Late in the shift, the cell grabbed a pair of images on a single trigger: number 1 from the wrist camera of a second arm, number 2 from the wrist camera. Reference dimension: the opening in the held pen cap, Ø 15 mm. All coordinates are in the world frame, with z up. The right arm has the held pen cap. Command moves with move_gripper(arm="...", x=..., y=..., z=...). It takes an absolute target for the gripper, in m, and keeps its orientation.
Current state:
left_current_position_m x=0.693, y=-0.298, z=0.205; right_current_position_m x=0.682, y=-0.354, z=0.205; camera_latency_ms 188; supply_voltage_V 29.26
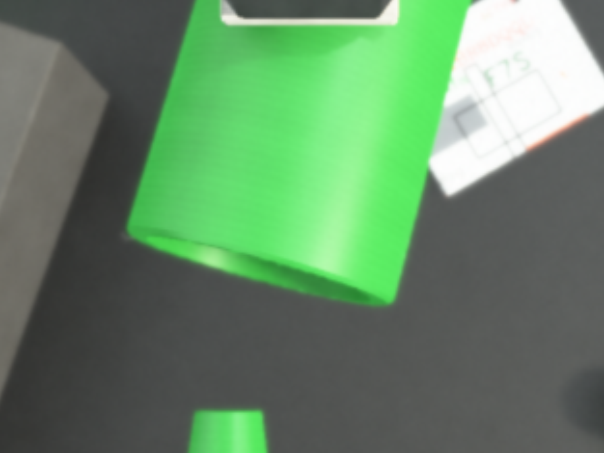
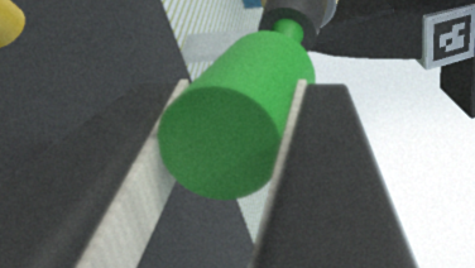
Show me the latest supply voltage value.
29.26 V
